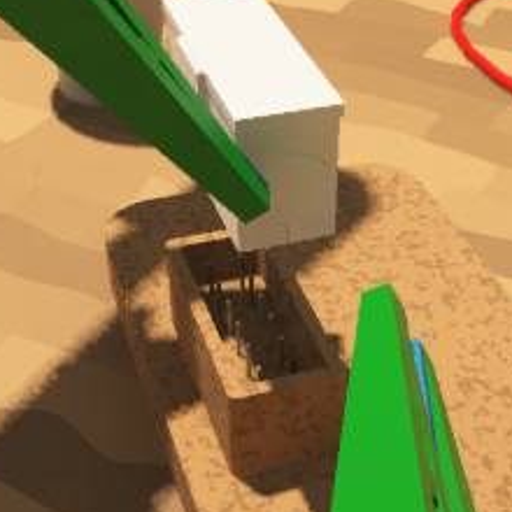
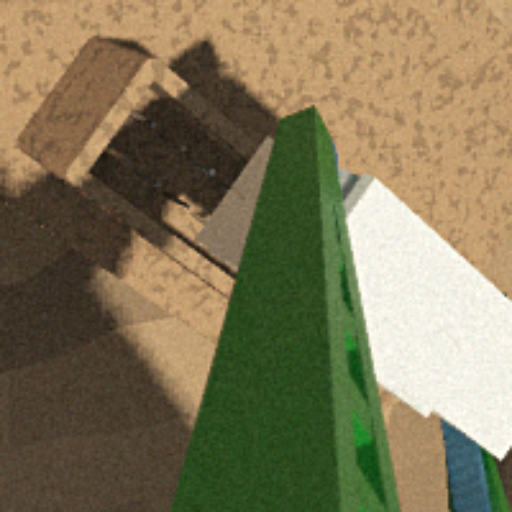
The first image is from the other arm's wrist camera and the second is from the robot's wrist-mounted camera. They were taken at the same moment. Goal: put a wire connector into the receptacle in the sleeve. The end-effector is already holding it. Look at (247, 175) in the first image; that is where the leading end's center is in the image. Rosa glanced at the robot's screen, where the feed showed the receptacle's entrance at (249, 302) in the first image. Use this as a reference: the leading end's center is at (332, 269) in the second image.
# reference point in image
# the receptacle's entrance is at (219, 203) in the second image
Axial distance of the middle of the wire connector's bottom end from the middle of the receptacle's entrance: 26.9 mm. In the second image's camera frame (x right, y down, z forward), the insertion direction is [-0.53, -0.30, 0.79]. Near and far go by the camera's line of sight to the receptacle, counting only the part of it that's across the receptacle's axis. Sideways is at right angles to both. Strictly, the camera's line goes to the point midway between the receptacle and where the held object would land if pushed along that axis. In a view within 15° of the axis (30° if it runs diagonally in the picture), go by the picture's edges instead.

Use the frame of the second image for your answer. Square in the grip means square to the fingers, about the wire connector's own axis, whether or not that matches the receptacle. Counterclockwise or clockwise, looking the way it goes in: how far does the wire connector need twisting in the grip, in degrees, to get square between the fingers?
clockwise, 17 degrees
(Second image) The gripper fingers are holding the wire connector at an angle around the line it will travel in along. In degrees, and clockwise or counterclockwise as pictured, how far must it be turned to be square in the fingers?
17 degrees, clockwise
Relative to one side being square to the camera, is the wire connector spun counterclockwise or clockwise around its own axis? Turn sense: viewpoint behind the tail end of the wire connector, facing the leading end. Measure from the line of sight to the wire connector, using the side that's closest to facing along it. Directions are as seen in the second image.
Clockwise
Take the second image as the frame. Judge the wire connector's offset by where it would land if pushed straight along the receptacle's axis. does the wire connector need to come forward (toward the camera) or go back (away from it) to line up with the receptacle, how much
forward, 1.5 mm
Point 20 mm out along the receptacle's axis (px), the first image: (247, 206)
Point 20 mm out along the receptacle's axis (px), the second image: (295, 245)
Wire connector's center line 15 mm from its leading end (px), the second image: (405, 310)
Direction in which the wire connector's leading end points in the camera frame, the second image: [-0.53, -0.30, 0.79]
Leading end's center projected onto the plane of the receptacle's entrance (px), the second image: (225, 211)
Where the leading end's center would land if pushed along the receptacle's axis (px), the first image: (249, 308)
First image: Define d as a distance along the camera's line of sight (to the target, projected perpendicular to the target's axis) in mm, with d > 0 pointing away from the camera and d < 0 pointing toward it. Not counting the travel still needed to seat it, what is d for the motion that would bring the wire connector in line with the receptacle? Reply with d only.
1.6
